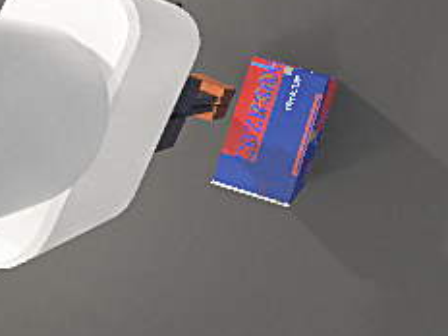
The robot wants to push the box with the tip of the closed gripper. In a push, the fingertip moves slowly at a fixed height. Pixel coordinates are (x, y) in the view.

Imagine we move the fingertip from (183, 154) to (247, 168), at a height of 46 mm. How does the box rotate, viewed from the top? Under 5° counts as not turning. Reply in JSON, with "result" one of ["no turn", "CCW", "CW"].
{"result": "CCW"}
